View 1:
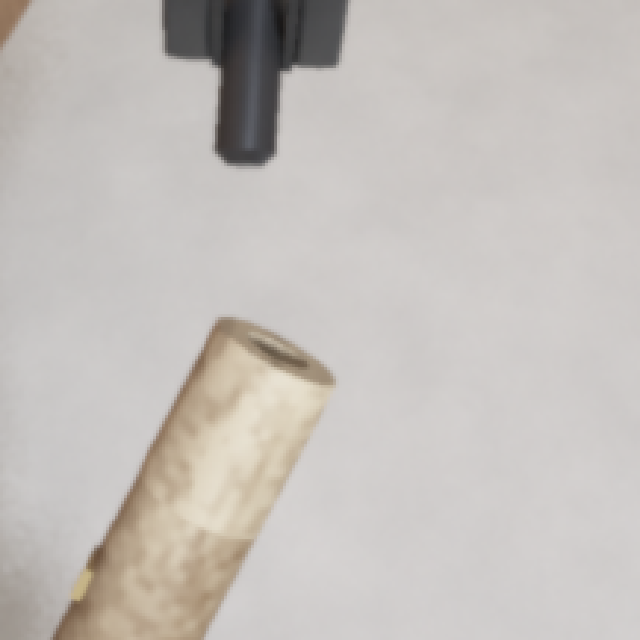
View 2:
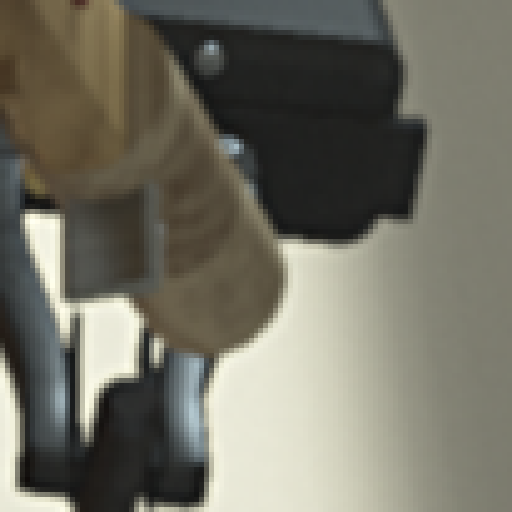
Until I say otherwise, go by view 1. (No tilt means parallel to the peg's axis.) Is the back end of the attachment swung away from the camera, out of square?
Yes
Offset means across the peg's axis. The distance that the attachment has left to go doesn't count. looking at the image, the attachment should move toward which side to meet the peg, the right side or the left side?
the left side
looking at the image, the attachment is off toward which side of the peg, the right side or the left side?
the right side
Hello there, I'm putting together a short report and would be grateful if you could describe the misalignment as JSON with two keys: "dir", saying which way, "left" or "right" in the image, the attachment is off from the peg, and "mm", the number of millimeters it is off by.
{"dir": "right", "mm": 6.4}
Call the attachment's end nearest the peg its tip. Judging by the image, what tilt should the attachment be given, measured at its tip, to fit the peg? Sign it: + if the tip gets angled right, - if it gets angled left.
-24°
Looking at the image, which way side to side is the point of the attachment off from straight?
Right
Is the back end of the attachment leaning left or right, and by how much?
Left, 24°
